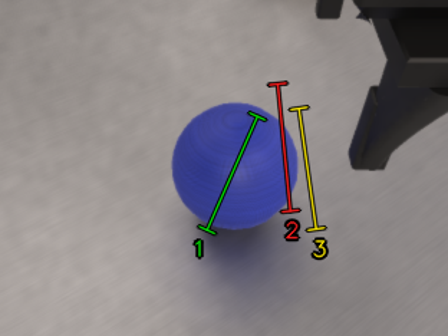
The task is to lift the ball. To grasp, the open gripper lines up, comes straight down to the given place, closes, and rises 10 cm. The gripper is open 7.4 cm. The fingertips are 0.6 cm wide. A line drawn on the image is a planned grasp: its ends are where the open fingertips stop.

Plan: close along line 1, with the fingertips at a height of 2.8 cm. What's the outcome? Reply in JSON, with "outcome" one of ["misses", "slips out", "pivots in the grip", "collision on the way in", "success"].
{"outcome": "success"}
